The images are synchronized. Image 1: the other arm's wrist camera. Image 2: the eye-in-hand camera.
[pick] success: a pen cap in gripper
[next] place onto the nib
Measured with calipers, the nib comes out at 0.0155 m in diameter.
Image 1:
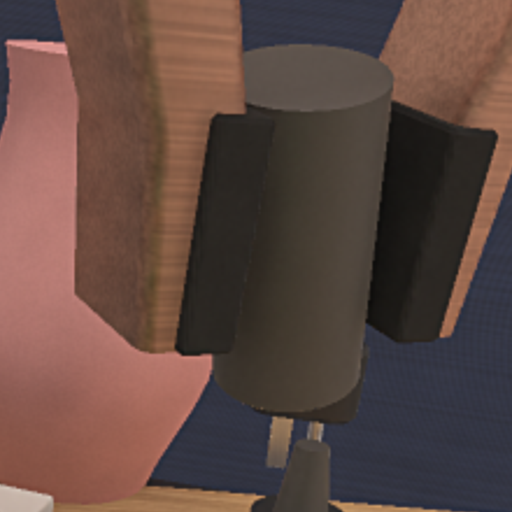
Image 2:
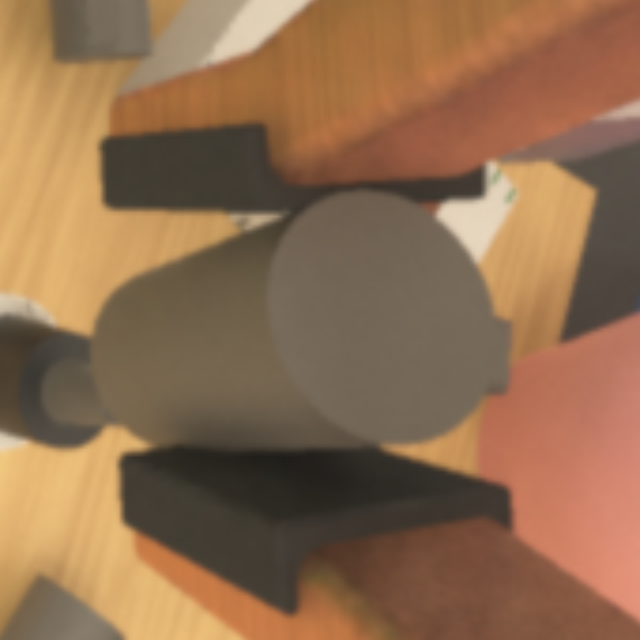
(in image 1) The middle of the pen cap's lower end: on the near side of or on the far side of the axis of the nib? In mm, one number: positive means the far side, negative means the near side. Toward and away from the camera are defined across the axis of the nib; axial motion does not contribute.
-4.1

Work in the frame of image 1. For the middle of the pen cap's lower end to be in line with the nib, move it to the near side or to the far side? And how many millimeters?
far side, 4.1 mm

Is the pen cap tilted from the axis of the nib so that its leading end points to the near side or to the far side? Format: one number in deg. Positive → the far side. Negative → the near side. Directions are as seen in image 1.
+16.7

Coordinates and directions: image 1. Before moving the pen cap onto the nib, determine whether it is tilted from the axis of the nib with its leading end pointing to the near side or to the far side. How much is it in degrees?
far side, 16.7°

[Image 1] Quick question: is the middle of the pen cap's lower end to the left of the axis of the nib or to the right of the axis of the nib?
left

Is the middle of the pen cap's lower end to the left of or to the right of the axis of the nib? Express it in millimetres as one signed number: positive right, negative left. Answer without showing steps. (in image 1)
-5.1

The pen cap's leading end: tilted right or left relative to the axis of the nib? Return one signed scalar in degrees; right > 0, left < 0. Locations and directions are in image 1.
+4.4

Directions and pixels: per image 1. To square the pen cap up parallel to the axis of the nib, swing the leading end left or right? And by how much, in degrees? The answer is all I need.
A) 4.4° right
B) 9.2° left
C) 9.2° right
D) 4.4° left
D
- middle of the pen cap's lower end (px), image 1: [285, 370]
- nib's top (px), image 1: [312, 445]
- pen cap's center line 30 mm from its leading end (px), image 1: [300, 131]
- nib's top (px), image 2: [118, 405]
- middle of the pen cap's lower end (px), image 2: [174, 358]
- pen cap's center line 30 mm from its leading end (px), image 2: [340, 323]
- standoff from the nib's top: 10.8 mm
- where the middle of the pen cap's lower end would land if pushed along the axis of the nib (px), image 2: [114, 346]
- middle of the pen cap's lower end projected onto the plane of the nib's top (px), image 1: [272, 450]

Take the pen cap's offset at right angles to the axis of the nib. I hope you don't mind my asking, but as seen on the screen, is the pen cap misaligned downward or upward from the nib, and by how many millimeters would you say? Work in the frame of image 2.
Upward, 6.2 mm
